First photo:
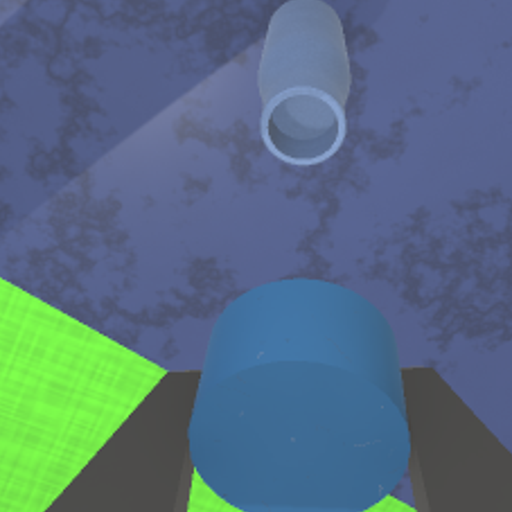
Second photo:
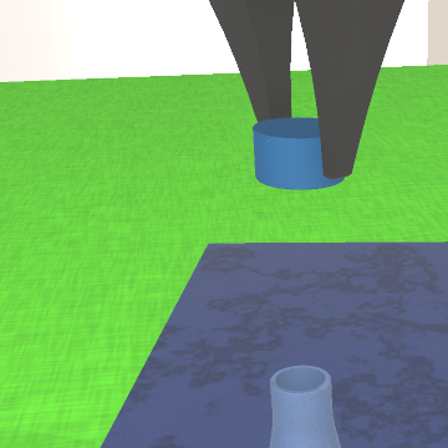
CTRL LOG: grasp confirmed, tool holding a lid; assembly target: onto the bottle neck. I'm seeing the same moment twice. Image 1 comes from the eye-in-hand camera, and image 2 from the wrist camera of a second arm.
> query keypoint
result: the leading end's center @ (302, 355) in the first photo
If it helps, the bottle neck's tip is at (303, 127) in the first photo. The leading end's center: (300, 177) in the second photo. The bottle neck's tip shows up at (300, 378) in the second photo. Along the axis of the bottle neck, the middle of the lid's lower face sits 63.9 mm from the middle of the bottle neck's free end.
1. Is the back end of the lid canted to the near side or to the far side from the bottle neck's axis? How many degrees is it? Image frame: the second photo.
1° to the near side
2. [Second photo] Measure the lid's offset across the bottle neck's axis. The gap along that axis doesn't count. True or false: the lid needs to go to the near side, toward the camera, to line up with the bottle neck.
True
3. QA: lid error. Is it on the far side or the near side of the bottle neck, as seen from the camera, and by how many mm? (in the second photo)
Far side, 2.7 mm
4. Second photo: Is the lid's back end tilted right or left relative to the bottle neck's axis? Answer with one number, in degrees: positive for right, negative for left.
2
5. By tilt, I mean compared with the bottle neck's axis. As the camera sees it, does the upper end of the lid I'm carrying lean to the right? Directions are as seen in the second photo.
Yes
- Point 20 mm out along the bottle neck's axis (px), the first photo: (302, 169)
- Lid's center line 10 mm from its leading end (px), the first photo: (299, 419)
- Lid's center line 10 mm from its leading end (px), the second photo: (299, 141)
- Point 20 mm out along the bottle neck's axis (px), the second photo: (296, 322)
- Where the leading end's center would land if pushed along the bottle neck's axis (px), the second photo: (311, 374)
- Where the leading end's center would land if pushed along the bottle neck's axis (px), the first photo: (305, 145)
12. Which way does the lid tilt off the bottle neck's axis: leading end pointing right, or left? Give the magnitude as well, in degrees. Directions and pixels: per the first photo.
2° right
